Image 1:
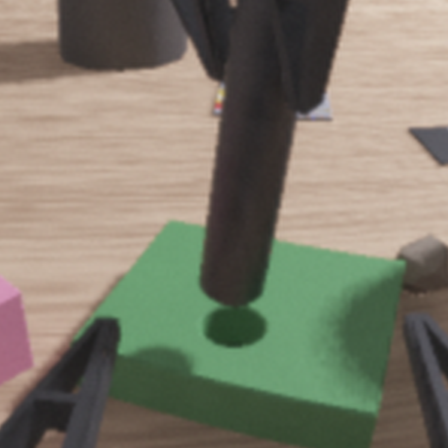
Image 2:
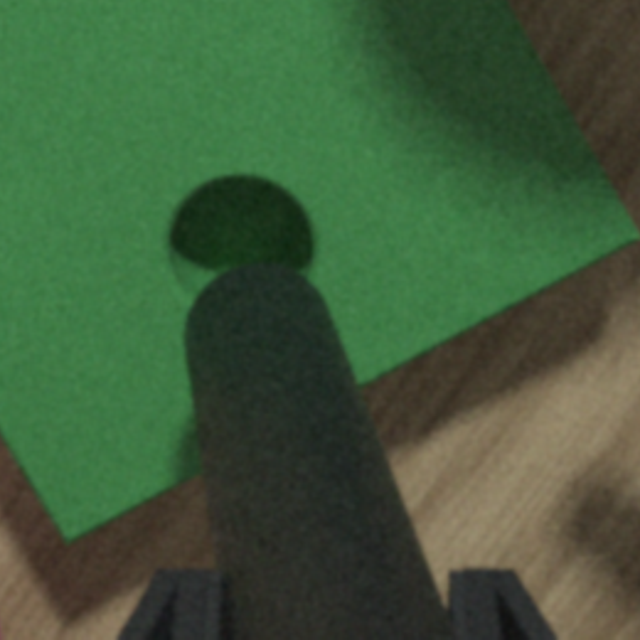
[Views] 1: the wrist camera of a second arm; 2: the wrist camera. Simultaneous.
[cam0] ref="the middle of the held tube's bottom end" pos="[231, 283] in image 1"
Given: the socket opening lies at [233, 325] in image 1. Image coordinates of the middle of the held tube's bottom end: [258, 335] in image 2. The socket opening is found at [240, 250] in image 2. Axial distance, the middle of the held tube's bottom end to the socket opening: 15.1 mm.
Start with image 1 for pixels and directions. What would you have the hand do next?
Swing the held tube's tail end 5 degrees left and 5 degrees to the far side, pivoting on its tip. Shift the held tube 0.7 mm right and 4.0 mm to the far side. Then slide it straight in.
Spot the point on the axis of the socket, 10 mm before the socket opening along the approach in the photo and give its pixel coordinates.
[234, 291]
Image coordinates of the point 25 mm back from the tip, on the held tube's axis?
[247, 188]
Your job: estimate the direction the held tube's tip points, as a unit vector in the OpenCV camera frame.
[-0.13, 0.91, 0.41]
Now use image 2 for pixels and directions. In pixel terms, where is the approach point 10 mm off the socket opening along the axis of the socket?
[236, 283]
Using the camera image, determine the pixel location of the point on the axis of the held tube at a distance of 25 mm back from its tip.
[288, 447]
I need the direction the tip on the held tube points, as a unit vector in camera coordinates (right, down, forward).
[-0.10, -0.12, 0.99]
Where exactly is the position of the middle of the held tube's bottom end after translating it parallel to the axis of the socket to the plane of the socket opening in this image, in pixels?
[263, 281]
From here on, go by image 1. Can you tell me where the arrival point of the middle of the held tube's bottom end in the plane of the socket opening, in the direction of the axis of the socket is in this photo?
[229, 336]
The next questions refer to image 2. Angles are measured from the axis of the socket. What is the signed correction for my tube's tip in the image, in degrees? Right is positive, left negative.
7°
